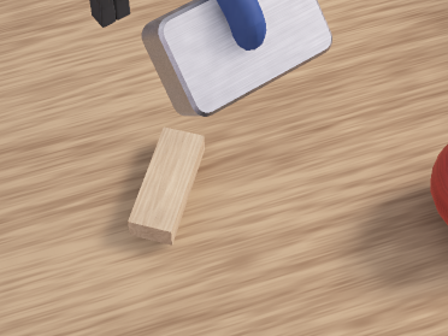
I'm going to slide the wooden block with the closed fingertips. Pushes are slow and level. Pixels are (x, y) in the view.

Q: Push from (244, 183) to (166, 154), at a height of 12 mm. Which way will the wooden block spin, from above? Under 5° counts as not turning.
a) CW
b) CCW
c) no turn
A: b
